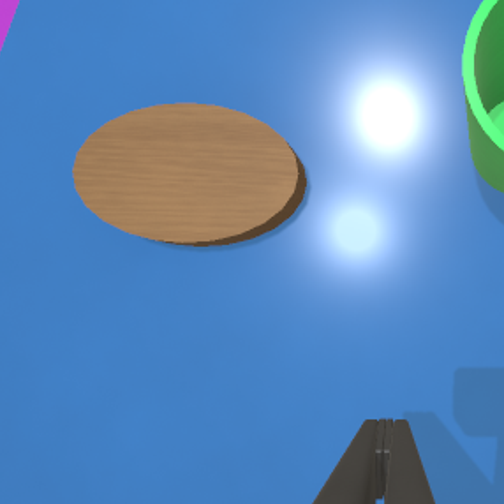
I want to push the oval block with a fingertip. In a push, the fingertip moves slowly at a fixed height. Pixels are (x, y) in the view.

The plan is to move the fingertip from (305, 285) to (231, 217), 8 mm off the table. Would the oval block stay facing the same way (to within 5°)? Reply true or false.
true
